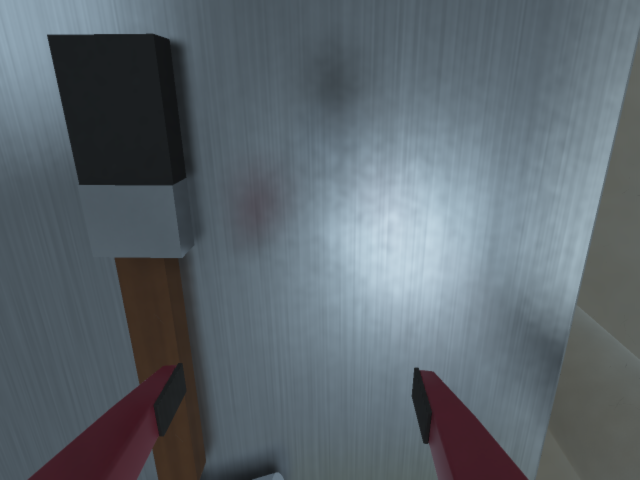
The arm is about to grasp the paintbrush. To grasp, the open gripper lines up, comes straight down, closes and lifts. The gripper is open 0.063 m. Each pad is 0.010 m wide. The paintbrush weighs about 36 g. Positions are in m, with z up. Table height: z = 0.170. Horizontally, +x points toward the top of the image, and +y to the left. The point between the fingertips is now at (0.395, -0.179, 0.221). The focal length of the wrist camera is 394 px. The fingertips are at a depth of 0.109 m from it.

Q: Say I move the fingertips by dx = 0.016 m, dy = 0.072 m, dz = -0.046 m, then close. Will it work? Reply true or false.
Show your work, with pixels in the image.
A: Open fingertips: (38, 256) and (201, 258)
Their height above the table: 0.005 m
Way in: clear.
The fingers overlap it by 0.008 m from their tips.
Width at the pads: 0.031 m
Once gripped, the pads press on it head-on.
Weight: about 36 g
Center of mass: (150, 275), 0.008 m horizontally from the middle of where it's gripped
The pads can hold that.
Answer: true

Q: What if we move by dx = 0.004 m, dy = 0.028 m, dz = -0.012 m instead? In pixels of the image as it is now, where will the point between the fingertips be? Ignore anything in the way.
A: (208, 338)

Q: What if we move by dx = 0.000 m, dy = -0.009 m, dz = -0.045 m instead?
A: (330, 300)
